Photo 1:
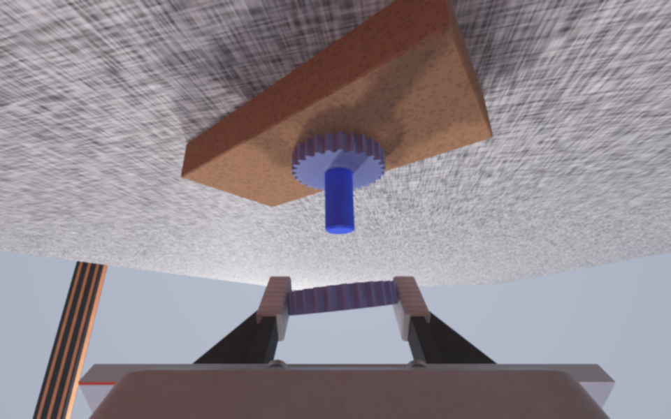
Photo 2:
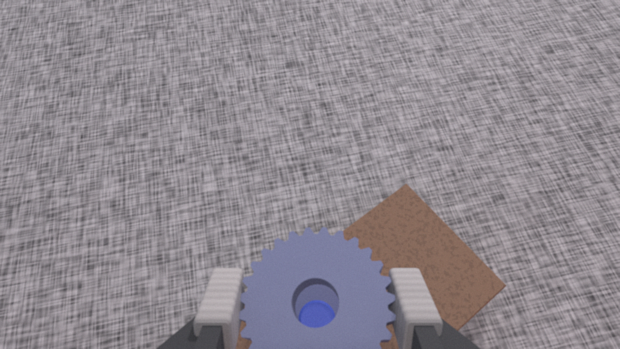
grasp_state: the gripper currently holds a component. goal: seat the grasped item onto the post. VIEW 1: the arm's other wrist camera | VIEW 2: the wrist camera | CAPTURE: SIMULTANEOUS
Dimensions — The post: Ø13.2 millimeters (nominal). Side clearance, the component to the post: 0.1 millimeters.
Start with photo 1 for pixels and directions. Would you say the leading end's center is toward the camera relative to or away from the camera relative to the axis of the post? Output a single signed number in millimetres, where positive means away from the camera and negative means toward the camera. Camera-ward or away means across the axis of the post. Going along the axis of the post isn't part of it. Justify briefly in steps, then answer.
Leading end at x=341, y=287, post at x=339, y=231
Gap along the axis ≈ 24.3 mm
Pushed straight on, it lands at x=339, y=231
Its miss has a component of 0.0 px away from the camera
Scale that way ≈ 0.56 px/mm
Offset = 0.0 / 0.56 = 0.0 mm
Answer: 0.0

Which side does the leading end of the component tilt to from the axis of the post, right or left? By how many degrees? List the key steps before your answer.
Leading end at x=341, y=287
10 mm back along its center line: x=343, y=313
If it were straight, that would be at x=341, y=313
The difference has a component of 2.1 px right
At about 2.47 px/mm, that's 2.1 / 2.47 = 0.9 mm
Its back end leans asin(0.9 / 10) = 5° that way, so its leading end points left
Answer: left, 5°
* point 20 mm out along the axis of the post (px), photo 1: x=341, y=277
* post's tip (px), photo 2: x=317, y=318
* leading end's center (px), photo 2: x=317, y=307
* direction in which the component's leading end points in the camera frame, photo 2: [0.10, 0.46, 0.88]
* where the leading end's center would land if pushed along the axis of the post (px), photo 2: x=317, y=318
